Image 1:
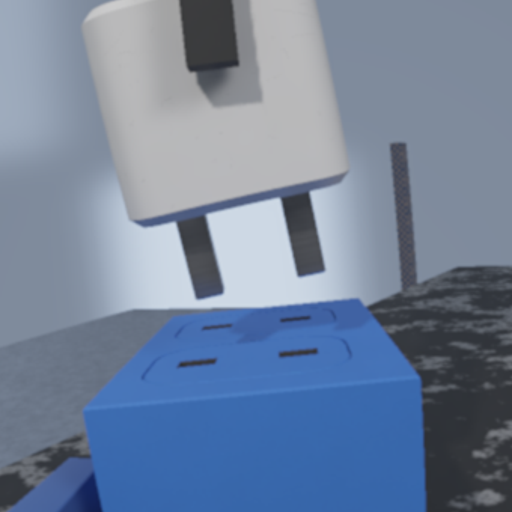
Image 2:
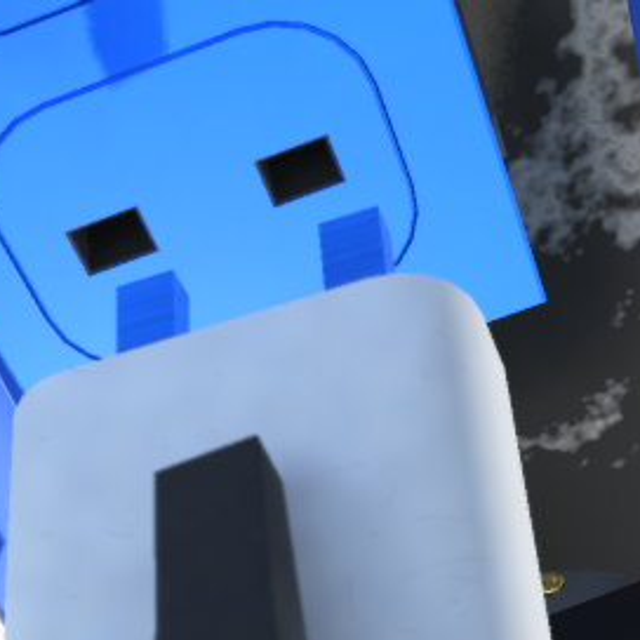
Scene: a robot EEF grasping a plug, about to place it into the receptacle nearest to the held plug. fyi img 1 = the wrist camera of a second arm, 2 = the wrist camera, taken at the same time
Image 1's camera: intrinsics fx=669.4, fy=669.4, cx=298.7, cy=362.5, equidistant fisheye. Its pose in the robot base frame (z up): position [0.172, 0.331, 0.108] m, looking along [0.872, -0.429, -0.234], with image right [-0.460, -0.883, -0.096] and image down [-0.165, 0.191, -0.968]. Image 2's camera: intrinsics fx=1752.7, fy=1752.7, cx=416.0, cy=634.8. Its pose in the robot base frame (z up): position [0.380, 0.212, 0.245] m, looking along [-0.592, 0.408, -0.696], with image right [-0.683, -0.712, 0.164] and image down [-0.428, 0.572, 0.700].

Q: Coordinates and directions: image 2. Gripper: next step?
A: Tilt the plug's tail end 4° right and 10° toward the camera, pivoting on its tip. Move the plug 3.9 mm left and 2.7 mm away from the camera. Then push it straight in.
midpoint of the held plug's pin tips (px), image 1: (260,284)
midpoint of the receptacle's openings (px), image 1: (247,357)
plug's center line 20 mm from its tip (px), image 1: (239,193)
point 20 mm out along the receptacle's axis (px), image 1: (237,265)
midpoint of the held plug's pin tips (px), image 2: (252,257)
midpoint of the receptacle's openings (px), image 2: (205,206)
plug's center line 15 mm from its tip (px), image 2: (258,364)
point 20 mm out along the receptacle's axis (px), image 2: (221,311)
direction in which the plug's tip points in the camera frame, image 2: [-0.10, -0.82, 0.57]
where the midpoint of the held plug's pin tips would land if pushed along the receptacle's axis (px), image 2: (238,179)
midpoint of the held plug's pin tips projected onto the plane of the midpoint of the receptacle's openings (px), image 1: (268,354)
